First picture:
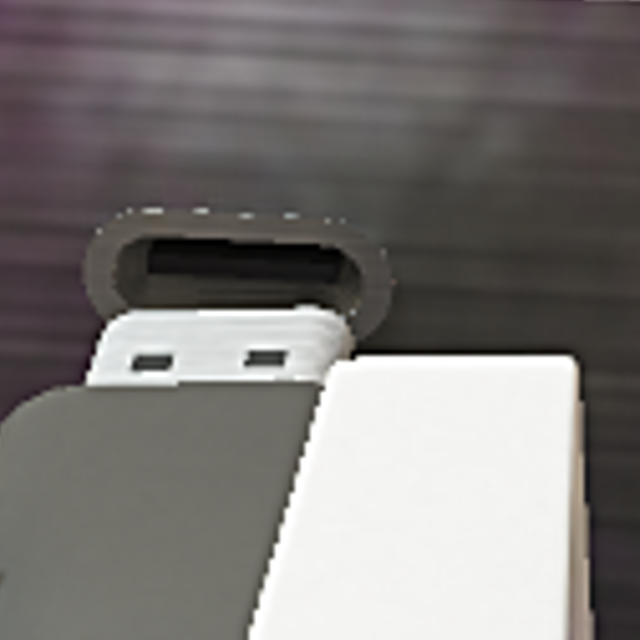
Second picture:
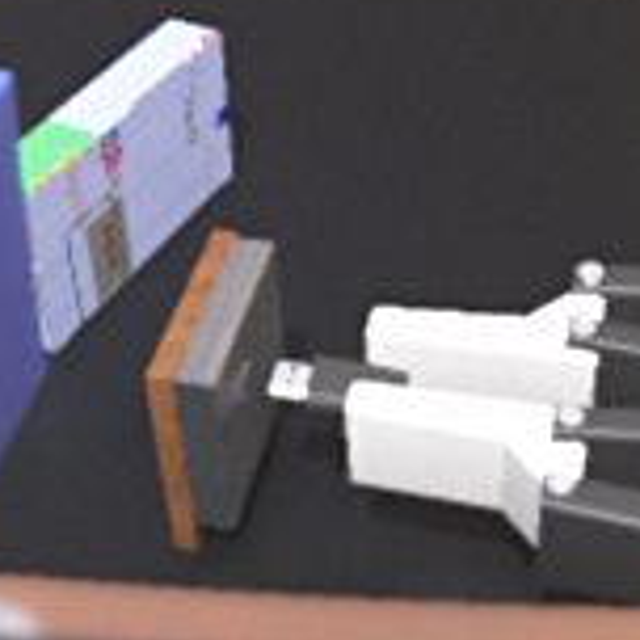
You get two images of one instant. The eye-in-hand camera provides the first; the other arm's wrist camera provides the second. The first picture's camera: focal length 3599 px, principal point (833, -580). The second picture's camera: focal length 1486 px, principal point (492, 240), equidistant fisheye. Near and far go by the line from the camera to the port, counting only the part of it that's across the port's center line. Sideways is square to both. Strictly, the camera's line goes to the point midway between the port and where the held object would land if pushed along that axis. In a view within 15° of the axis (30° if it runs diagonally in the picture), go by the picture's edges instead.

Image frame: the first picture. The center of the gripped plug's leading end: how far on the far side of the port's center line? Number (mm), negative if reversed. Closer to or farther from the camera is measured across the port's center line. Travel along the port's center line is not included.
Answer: -1.4

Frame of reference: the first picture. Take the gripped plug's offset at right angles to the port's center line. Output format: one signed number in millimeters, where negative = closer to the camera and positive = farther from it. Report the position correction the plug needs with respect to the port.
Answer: 1.4

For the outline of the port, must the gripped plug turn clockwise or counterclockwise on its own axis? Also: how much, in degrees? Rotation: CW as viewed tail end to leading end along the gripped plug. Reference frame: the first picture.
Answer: 5 deg clockwise

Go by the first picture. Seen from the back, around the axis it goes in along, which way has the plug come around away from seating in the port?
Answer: Counterclockwise

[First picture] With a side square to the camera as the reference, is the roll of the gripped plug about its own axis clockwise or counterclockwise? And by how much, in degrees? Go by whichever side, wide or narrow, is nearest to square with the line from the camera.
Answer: 18 deg counterclockwise

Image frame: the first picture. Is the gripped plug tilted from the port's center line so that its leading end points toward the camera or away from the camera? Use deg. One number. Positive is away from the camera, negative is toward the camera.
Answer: -3

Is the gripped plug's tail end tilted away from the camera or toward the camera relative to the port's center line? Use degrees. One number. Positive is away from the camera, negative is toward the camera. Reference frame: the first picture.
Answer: +3

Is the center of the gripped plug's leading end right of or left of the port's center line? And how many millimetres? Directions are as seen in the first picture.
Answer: 0.4 mm right

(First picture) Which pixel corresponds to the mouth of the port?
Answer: (238, 279)

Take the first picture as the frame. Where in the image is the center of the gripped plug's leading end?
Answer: (228, 339)

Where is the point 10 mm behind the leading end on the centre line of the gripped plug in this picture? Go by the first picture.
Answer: (177, 517)

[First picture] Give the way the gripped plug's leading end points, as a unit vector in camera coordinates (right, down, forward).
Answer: [-0.01, -0.30, 0.96]

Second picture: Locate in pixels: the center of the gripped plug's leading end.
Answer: (274, 378)

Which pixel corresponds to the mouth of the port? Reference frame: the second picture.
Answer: (240, 381)

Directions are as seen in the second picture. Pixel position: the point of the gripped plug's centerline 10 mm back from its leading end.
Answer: (325, 386)

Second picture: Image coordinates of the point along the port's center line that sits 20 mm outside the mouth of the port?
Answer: (342, 394)

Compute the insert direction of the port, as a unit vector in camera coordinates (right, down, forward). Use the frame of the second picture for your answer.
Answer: [-0.99, -0.11, 0.10]

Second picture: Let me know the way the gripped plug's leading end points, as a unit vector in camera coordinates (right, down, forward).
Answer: [-0.99, -0.13, 0.04]

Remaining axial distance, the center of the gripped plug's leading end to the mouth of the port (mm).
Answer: 6.5 mm

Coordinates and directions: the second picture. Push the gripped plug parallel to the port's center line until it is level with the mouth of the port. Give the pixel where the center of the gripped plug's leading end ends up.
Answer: (241, 374)

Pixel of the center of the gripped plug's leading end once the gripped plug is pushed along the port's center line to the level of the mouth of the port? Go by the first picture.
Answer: (262, 247)

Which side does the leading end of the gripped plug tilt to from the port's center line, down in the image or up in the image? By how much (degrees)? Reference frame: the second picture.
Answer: 1 deg up

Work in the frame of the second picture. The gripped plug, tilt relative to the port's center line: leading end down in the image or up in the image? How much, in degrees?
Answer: 1 deg up
